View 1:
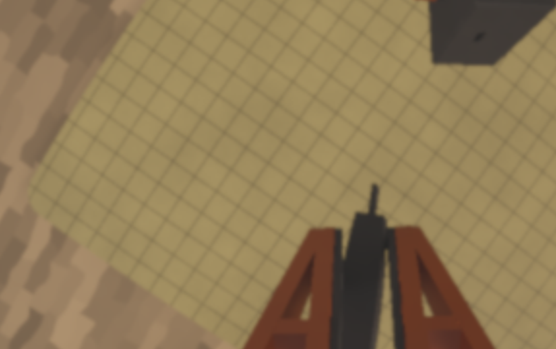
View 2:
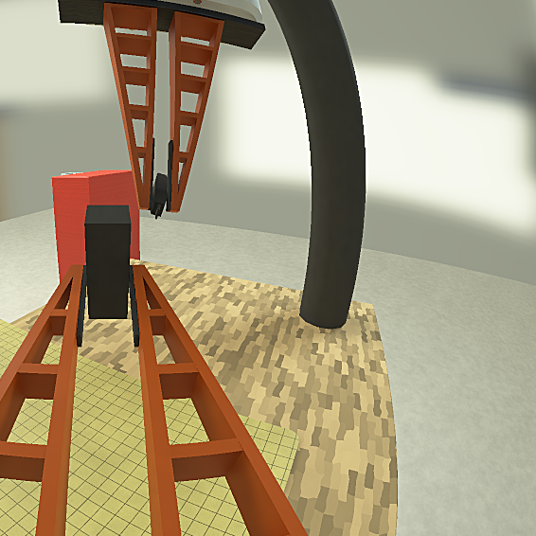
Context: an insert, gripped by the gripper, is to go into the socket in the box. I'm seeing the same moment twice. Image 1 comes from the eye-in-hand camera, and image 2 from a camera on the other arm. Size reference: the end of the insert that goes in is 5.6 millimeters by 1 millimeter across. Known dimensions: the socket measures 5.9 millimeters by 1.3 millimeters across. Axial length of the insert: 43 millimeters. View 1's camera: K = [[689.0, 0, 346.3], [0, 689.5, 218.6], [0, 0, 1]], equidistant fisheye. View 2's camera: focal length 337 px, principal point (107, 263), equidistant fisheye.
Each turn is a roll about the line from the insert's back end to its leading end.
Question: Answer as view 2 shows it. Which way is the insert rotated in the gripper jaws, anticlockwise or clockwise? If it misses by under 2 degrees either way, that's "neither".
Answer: clockwise
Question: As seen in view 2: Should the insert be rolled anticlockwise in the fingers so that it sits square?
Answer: yes
